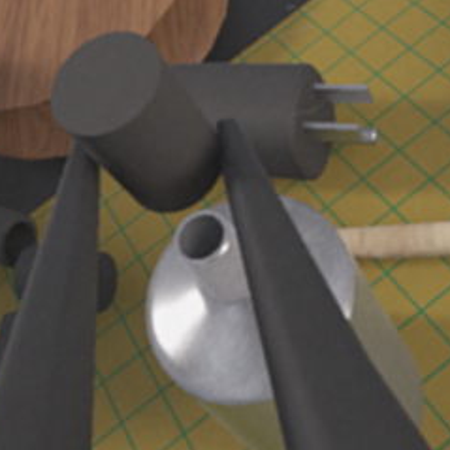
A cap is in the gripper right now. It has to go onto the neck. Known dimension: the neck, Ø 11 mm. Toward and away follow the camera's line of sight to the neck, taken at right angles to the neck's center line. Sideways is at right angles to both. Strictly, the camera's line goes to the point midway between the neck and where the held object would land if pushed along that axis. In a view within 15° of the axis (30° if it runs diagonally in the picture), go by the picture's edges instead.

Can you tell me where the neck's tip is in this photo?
[201, 236]

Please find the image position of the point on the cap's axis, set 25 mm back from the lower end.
[106, 83]

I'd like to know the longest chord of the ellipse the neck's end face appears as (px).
62 px

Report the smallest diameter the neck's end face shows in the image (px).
50 px

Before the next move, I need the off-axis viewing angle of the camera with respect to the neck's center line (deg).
37°

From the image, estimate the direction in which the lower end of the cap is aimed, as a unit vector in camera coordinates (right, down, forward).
[0.41, 0.57, 0.72]

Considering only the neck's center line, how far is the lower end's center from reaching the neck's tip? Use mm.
21 mm

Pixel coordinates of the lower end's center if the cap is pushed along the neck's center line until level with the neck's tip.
[224, 229]

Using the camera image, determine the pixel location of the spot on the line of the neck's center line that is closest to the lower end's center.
[149, 174]

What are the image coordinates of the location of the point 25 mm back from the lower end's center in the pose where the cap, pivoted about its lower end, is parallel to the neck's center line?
[101, 70]

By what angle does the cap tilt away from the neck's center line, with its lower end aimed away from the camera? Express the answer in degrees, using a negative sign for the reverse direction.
6

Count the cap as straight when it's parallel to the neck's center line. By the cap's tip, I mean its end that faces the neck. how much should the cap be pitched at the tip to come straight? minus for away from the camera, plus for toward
+6°

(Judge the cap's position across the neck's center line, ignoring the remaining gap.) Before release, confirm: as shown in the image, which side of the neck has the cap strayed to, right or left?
Right

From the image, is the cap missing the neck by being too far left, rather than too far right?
No
